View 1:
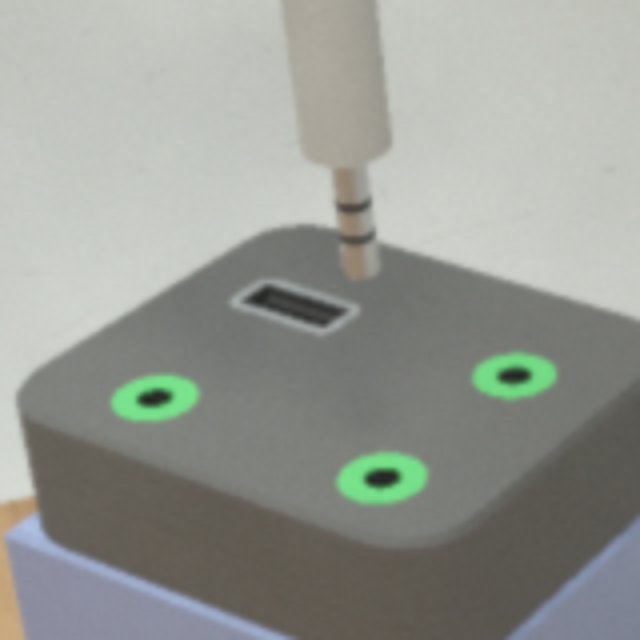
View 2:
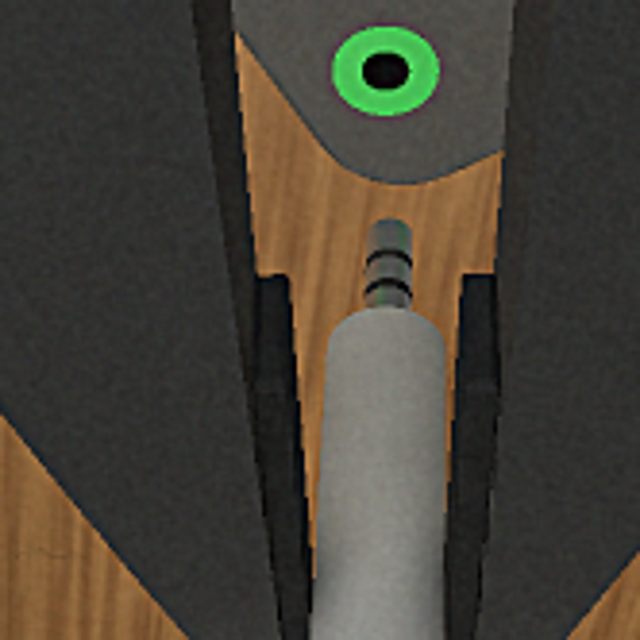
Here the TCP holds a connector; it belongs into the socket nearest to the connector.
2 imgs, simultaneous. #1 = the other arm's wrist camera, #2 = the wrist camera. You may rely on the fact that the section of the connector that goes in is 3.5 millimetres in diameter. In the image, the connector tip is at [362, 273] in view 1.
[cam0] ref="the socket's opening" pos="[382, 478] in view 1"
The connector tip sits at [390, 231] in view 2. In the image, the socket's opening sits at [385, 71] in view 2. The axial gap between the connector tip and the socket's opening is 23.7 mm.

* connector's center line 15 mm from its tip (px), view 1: [345, 136]
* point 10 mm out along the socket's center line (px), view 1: [374, 395]
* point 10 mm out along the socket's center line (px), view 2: [386, 135]
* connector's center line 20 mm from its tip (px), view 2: [384, 408]
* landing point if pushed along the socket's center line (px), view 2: [387, 68]
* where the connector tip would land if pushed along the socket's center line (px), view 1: [382, 476]

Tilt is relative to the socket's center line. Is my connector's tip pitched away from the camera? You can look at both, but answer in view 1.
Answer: Yes.

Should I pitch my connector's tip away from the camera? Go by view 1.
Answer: No.

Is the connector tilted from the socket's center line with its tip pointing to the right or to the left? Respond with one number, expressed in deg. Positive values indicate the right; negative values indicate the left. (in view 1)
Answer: 1

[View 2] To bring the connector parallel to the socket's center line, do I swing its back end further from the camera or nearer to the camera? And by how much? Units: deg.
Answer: nearer, 2°

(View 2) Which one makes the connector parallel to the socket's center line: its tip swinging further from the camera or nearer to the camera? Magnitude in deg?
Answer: further, 2°
